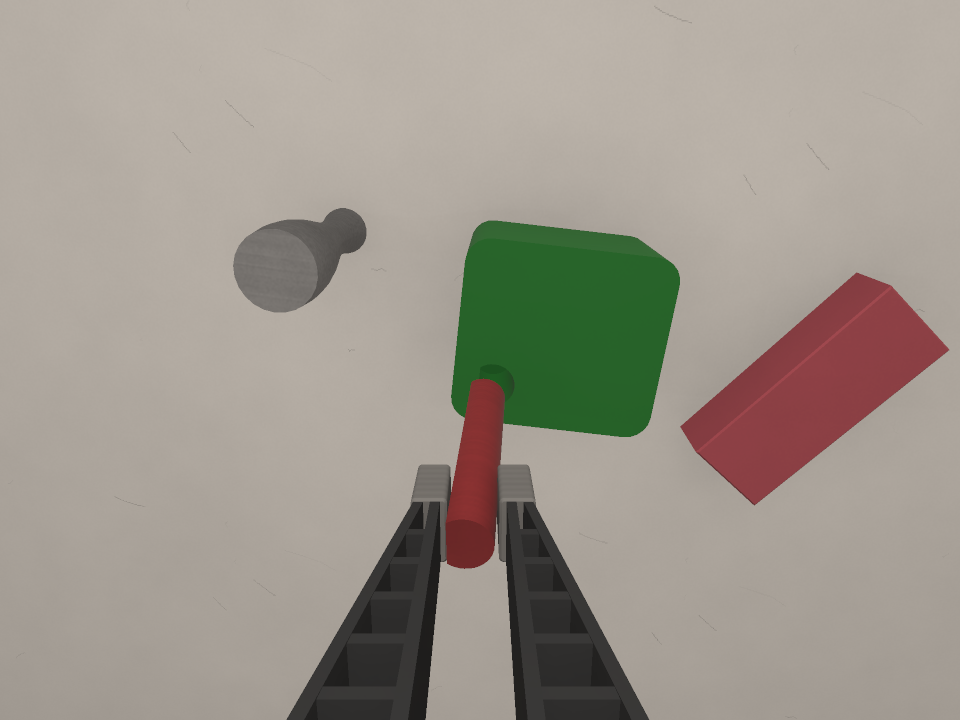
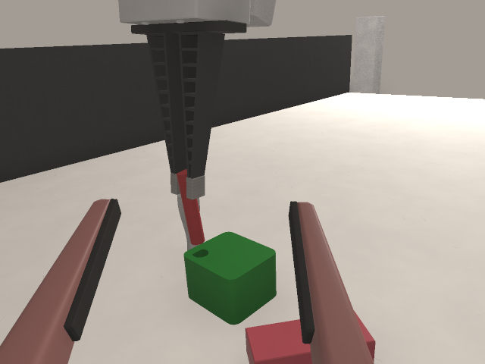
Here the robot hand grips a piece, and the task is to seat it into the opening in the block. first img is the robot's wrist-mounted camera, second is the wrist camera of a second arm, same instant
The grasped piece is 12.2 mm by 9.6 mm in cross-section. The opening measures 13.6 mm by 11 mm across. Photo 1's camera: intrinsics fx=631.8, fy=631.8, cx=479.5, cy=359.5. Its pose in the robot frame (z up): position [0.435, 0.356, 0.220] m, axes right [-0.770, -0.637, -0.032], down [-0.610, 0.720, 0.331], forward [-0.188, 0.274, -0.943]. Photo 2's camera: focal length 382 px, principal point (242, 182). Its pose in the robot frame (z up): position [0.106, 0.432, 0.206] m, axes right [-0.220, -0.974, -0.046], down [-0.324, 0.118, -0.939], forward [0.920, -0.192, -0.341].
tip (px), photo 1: (483, 397)
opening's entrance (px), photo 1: (492, 385)
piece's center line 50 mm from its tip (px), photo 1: (469, 505)
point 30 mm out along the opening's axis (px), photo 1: (490, 428)
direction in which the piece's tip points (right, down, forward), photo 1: [0.07, -0.41, 0.91]
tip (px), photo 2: (197, 241)
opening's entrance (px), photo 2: (200, 253)
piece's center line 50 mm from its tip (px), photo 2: (186, 186)
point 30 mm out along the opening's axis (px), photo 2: (197, 221)
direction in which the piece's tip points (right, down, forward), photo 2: [0.13, 0.92, 0.38]
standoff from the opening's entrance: 10.7 mm
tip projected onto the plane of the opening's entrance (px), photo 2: (198, 252)
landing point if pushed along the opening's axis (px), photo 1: (484, 384)
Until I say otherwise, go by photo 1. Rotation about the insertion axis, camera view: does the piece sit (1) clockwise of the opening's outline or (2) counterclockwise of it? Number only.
2
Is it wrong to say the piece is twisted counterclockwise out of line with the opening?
No
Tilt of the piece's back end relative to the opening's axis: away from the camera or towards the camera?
away
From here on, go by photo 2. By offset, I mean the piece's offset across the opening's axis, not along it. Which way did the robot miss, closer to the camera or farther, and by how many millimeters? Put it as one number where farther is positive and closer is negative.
+1.9 mm
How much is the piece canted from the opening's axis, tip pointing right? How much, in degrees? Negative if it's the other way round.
4.9
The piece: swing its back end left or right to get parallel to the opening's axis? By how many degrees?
right, 4.9 degrees
